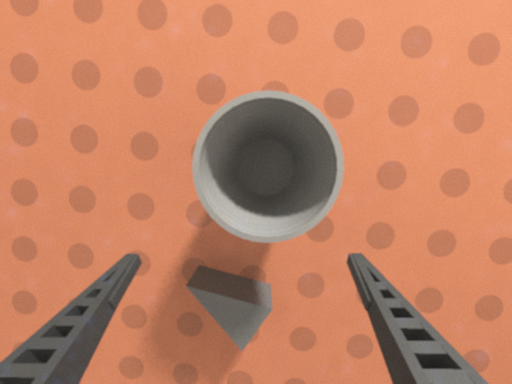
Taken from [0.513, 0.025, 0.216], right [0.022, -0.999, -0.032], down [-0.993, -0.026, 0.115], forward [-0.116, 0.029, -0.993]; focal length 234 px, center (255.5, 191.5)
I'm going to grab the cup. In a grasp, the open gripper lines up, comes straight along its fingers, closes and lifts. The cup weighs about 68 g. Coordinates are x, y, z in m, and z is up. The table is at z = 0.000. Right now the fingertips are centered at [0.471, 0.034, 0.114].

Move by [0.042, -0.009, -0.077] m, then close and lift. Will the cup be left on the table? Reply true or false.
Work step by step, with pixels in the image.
Open fingertips: [203, 165] and [326, 163]
Their height above the table: 0.037 m
Way in: clear.
The fingers overlap it by 0.059 m from their tips.
Width at the pads: 0.074 m
Once gripped, the pads press on it about 10° from head-on.
Weight: about 68 g
Center of mass: [266, 168]
The pads can hold that.
Answer: false
